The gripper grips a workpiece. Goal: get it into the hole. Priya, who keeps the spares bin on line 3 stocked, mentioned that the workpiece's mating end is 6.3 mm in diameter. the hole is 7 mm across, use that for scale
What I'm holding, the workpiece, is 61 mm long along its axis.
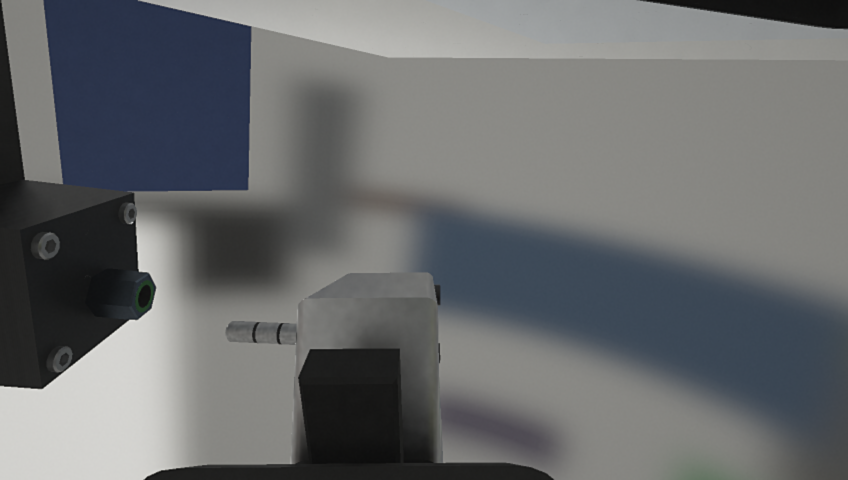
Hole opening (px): [144, 296]
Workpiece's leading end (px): [229, 331]
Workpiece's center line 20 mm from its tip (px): [292, 334]
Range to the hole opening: 15.6 cm
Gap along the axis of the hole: 25.7 mm
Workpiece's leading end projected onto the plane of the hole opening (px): [141, 323]
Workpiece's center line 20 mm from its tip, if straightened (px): [295, 337]
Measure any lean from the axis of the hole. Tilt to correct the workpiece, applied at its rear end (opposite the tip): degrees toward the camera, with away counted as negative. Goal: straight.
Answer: -12°
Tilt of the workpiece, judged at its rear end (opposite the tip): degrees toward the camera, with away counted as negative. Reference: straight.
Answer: 12°
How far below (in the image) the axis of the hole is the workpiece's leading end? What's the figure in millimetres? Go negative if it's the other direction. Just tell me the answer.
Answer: 8.0
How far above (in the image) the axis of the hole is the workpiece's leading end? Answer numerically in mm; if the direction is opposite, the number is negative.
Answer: -8.0
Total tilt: 12 degrees
